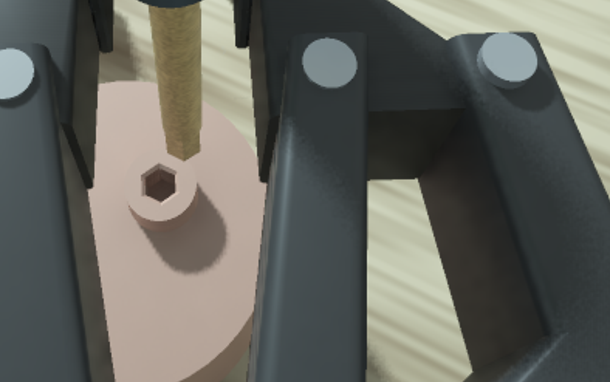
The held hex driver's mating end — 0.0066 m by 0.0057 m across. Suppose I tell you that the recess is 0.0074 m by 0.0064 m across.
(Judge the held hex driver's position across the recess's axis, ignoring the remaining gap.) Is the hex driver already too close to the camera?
Yes
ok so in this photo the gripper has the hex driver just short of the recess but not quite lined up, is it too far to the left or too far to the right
too far to the right
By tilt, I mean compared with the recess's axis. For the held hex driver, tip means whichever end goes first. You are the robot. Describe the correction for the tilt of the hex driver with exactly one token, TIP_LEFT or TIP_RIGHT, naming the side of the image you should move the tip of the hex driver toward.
TIP_RIGHT
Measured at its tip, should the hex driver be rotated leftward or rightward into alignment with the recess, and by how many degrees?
Rightward, 1.5°
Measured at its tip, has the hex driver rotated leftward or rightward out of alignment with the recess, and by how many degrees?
Leftward, 1.5°
